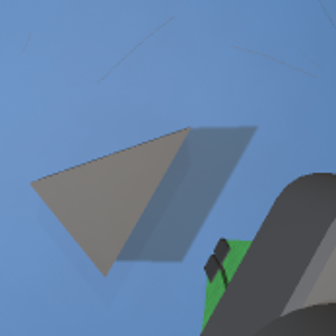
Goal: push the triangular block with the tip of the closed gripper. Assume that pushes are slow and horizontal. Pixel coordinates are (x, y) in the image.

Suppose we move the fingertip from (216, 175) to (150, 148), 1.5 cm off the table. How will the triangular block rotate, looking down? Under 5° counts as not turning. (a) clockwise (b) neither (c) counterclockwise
c
